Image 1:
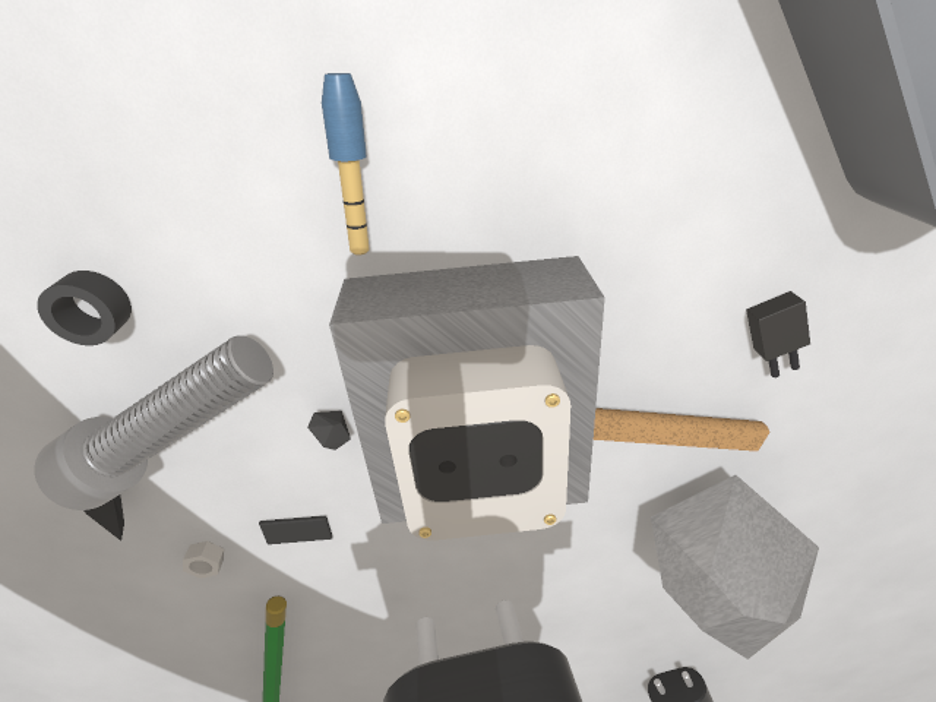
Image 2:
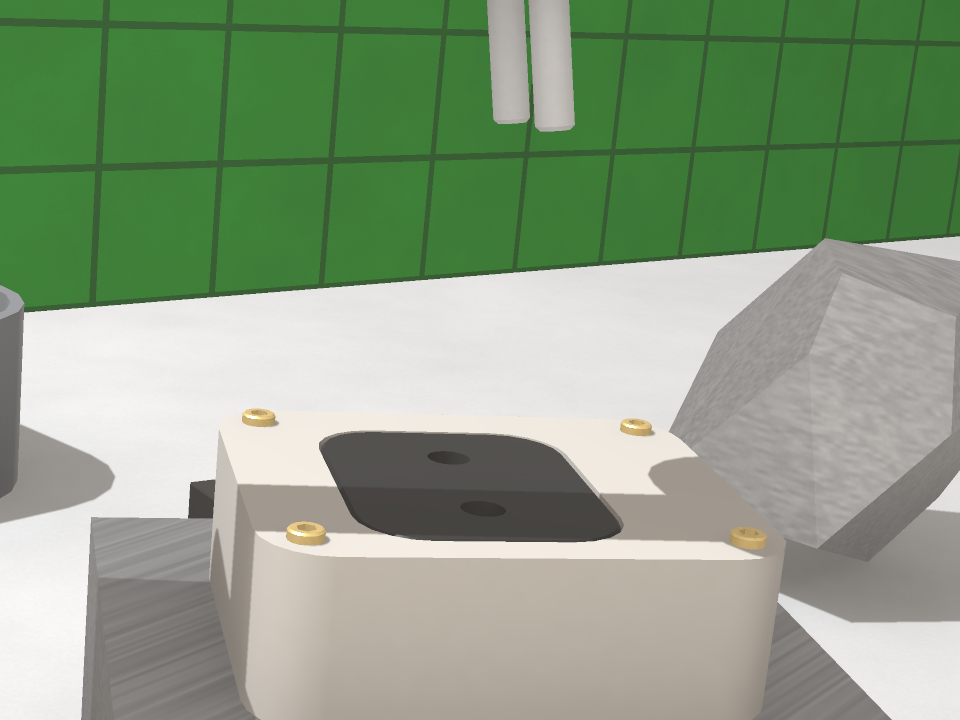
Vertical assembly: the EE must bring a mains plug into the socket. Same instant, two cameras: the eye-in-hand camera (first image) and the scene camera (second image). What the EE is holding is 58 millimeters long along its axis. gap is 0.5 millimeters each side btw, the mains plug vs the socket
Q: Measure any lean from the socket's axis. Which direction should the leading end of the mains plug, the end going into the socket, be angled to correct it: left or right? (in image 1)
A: right

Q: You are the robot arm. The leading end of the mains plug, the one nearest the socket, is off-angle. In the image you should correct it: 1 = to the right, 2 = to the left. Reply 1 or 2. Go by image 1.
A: 1

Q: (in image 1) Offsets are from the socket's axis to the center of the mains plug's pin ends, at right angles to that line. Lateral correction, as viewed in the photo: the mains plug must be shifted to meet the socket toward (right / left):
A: Right

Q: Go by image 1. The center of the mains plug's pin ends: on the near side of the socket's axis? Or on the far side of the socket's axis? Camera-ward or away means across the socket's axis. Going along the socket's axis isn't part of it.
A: far side

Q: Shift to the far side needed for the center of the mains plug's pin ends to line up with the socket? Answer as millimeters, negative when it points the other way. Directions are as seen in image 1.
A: -2.0

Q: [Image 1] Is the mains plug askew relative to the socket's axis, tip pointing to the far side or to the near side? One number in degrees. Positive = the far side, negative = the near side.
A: 7.6

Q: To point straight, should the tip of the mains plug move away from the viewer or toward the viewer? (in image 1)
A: toward

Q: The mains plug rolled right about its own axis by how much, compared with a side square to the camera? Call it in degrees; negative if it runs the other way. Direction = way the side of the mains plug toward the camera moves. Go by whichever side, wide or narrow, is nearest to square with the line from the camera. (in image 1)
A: 1.5
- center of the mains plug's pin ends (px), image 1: (464, 613)
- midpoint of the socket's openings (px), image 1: (477, 464)
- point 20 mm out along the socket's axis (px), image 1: (483, 517)
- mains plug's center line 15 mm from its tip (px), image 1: (476, 676)
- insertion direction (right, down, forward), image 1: [-0.07, -0.55, 0.84]
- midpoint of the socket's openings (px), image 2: (465, 482)
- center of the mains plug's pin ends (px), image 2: (532, 126)
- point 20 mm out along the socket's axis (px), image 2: (481, 325)
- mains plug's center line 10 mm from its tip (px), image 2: (528, 37)
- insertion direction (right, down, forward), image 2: [-0.10, 0.96, 0.25]
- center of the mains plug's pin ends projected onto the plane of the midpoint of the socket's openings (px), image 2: (493, 501)
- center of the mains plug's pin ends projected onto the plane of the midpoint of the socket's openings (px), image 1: (456, 470)
